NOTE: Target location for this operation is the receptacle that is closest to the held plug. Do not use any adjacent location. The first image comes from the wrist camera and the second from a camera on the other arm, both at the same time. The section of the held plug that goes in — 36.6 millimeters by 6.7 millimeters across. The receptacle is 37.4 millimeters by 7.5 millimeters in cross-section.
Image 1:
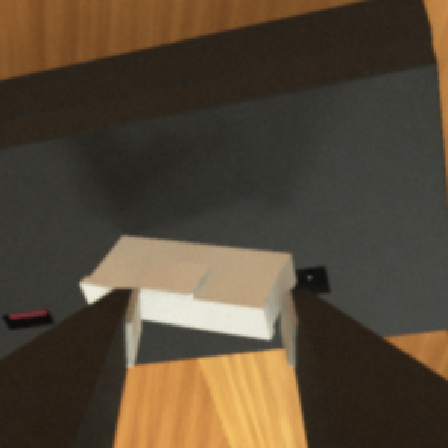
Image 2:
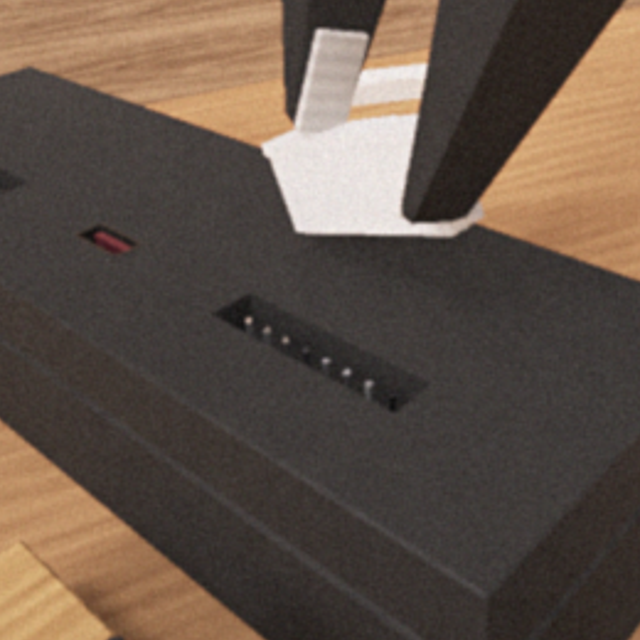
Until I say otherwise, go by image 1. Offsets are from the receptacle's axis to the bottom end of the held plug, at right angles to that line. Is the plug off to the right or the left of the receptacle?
It's off to the left.
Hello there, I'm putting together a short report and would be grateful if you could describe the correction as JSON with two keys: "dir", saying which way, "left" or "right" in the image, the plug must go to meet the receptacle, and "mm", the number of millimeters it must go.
{"dir": "right", "mm": 9}
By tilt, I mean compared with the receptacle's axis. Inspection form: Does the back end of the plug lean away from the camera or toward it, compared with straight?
The back end leans 8° away from the camera.
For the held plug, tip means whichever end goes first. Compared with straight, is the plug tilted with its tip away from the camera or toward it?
It's tilted with its tip toward the camera.
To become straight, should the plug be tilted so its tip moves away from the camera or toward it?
It should be tilted so its tip moves away from the camera.
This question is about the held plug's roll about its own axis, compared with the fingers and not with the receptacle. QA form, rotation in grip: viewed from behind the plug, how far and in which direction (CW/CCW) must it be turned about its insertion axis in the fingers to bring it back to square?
14° CW
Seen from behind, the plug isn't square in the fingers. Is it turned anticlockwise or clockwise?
anticlockwise
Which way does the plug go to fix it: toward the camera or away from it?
Away from the camera, 16 mm.
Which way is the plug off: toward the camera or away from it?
Toward the camera, 16 mm.
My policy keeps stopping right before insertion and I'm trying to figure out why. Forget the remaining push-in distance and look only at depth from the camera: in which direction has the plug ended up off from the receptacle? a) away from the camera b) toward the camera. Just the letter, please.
b
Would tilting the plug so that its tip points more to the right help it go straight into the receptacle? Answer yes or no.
no
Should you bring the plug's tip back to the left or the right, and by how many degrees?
The left, 17°
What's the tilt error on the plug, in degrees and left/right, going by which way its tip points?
17° right
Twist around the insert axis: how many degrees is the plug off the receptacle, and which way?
3°, clockwise
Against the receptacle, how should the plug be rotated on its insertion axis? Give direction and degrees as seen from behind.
Anticlockwise 3°
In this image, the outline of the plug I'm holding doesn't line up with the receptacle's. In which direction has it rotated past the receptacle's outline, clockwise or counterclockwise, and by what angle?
Clockwise, 3°.
